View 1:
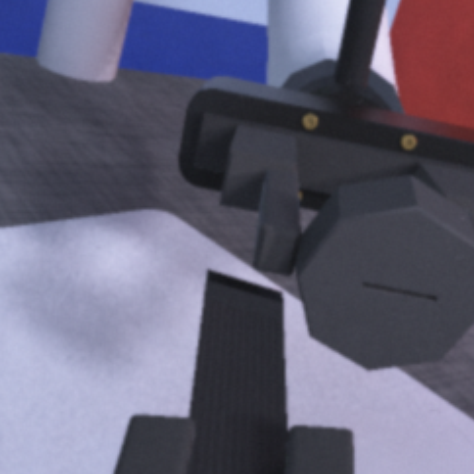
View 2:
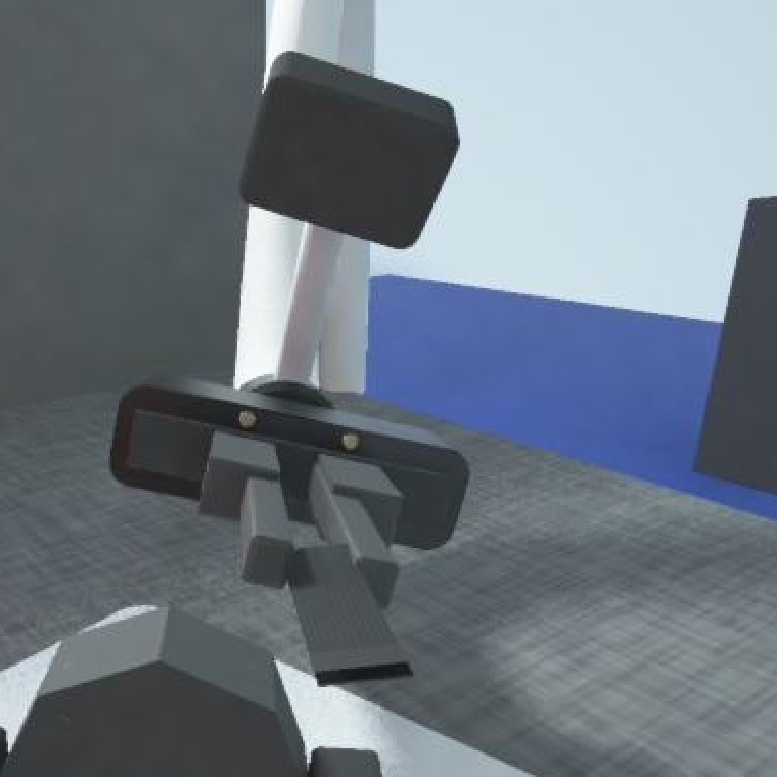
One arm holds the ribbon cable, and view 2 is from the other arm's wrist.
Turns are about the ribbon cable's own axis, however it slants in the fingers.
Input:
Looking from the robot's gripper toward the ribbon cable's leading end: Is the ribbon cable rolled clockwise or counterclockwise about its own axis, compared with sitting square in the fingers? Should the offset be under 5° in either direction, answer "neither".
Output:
clockwise
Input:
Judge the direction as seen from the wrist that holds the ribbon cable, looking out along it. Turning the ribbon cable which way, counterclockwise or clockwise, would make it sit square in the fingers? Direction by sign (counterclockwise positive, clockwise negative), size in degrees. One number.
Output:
18
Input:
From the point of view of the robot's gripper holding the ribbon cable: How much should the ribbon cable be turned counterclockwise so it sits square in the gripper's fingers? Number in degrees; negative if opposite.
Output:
18
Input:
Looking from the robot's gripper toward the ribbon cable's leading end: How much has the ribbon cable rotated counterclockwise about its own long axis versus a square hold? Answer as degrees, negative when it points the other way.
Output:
-18
